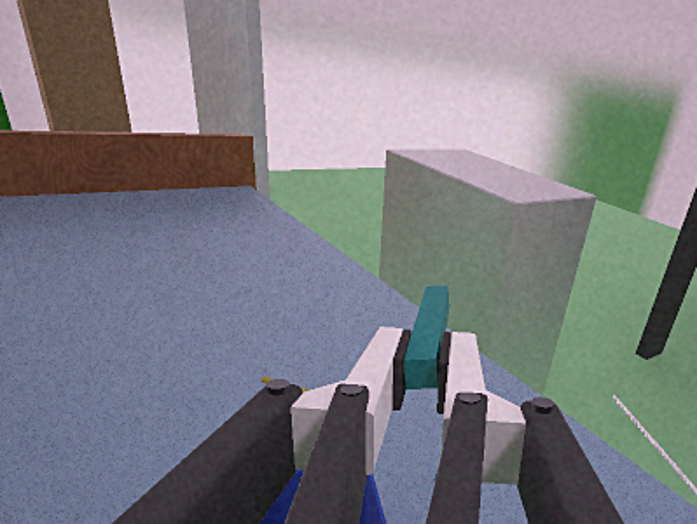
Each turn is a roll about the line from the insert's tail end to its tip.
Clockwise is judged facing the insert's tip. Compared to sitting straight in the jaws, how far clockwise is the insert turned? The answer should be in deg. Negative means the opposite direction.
7.3
